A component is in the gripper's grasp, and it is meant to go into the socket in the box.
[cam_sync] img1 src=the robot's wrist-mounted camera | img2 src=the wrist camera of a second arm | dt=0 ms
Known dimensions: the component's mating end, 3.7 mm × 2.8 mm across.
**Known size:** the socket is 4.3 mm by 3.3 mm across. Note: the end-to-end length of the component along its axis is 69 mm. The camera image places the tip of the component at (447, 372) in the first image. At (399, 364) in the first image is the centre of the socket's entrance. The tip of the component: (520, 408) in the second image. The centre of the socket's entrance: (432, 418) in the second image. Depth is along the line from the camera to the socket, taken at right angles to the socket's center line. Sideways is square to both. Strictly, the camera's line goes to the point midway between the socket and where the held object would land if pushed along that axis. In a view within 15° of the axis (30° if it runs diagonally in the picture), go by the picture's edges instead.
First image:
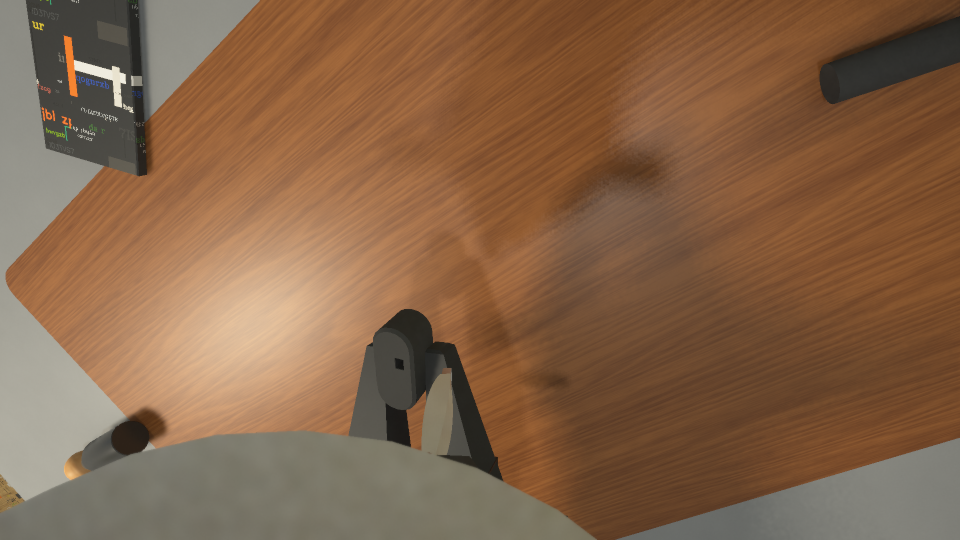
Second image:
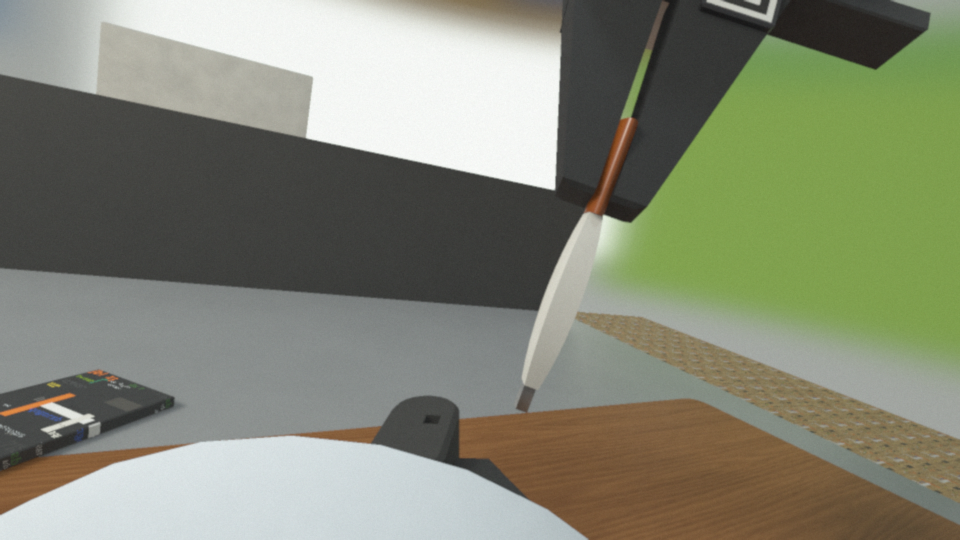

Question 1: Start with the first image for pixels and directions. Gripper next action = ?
Swing the component's tail end 11° left and 18° to the far side, pivoting on its tip. Twist it 5° clockwise, as seen from its tail end. Shift the component 15 mm left and 14 mm to the far side. Then push it straight in.
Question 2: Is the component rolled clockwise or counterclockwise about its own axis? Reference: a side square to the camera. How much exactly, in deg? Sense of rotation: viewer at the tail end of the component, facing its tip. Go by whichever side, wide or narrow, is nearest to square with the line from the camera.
Can't tell exactly from this view: probably between 5° clockwise and 26° counterclockwise. I'd look again from closer, or from another side.
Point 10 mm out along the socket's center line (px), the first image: (384, 380)
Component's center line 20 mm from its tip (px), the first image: (441, 405)
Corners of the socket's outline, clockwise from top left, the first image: (394, 358), (403, 360), (403, 370), (395, 368)
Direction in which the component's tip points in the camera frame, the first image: [0.03, -0.27, 0.96]
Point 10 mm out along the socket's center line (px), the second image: (431, 376)
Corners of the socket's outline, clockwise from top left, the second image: (427, 414), (441, 414), (437, 423), (423, 422)
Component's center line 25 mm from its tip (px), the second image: (558, 306)
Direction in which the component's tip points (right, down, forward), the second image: [-0.35, 0.94, 0.04]
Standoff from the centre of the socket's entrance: 2 mm
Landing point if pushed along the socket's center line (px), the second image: (520, 417)
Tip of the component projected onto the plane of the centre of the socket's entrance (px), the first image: (450, 369)
